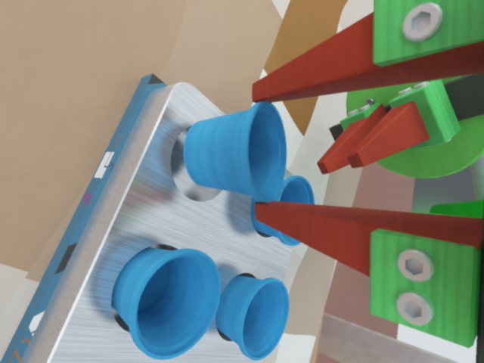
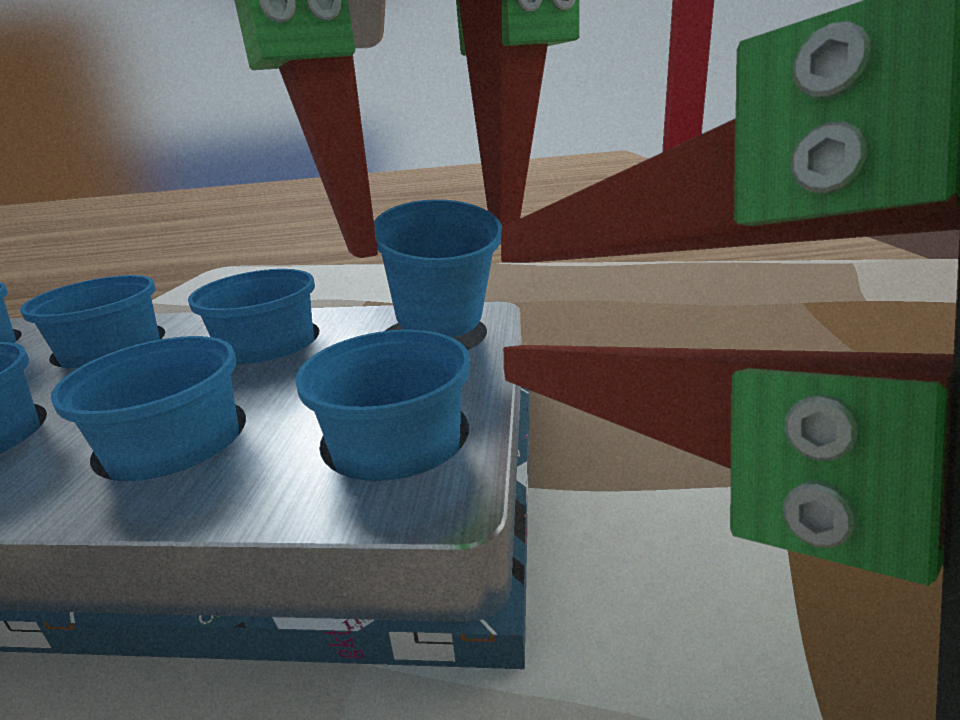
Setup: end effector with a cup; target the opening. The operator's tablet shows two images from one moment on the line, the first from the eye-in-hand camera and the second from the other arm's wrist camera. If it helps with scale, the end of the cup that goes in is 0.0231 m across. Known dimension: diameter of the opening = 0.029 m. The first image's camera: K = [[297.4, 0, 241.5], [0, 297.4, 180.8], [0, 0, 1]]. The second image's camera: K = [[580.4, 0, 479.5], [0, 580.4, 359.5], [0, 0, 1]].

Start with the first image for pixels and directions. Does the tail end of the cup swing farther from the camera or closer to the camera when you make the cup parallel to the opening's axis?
Closer

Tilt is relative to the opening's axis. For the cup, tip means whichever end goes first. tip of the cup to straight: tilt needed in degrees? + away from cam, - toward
+14°

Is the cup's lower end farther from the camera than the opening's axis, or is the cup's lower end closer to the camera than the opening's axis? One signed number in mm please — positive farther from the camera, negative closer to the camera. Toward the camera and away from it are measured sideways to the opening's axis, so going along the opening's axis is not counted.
-3.2

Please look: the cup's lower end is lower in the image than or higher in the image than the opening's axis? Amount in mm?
Higher, 3.4 mm

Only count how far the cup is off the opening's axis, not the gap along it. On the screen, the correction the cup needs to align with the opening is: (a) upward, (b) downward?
(b) downward
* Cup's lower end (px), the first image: (204, 153)
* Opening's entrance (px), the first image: (203, 163)
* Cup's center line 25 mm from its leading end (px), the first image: (269, 152)
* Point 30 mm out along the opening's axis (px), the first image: (267, 163)
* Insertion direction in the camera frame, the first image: [-0.74, -0.04, 0.68]
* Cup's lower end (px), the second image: (438, 312)
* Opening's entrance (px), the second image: (432, 334)
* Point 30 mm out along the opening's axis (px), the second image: (419, 221)
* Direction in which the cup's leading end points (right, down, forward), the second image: [-0.03, 0.77, 0.64]
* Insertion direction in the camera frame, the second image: [0.07, 0.89, 0.45]
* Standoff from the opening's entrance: 4.5 mm
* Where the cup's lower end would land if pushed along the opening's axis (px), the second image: (440, 327)
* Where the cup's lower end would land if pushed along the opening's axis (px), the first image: (196, 154)

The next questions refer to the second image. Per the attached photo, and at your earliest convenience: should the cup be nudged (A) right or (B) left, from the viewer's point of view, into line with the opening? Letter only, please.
B

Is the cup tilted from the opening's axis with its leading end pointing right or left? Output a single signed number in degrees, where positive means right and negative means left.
-4

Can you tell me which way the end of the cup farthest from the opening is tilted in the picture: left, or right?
Right

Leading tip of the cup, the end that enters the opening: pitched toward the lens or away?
Away

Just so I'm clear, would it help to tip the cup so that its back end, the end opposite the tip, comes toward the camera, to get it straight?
No
